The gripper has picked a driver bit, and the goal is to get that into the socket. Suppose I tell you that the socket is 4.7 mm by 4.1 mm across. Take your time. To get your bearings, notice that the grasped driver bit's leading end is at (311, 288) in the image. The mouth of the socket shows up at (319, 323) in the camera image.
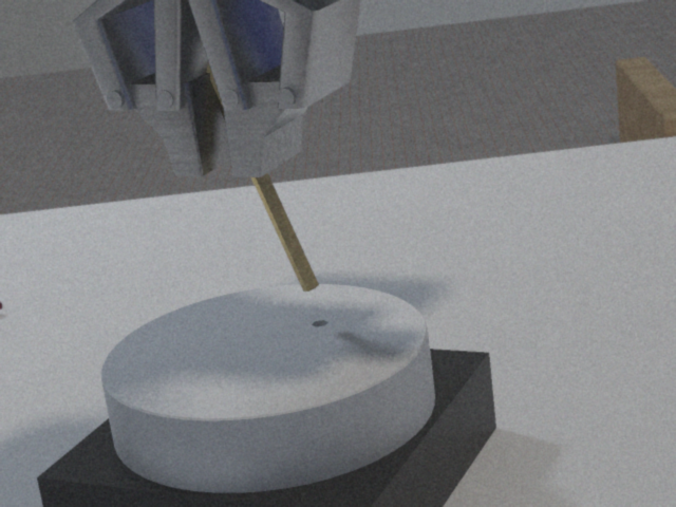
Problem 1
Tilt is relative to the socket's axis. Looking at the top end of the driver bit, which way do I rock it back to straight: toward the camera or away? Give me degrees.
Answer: Toward the camera, 9.1°

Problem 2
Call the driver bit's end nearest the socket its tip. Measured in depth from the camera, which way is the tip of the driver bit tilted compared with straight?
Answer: Toward the camera

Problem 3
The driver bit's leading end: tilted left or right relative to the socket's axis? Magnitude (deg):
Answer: 16.5 degrees right

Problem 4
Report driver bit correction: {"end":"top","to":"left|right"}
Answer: {"end":"top","to":"right"}

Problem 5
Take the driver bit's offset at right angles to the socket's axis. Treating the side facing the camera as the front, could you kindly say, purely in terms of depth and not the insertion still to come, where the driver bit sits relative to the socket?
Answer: In front of it

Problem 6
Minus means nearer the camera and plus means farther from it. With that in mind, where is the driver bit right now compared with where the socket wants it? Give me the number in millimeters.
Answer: -1.6 mm

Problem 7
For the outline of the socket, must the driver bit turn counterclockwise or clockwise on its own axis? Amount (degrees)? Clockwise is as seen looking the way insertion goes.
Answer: Unclear from this view: somewhere between 11.0 degrees clockwise and 18.0 degrees counterclockwise. A closer look or another angle would help.

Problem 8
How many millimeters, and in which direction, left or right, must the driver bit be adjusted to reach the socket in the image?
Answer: 0.9 mm, right

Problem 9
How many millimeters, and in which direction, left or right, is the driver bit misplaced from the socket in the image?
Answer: 0.9 mm, left
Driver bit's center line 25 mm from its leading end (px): (271, 202)
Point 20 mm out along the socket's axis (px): (310, 252)
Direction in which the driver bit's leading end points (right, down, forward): [0.41, 0.90, 0.18]
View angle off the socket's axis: 68.0 degrees
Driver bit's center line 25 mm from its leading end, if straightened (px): (299, 197)
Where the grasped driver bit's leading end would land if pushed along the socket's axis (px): (316, 326)
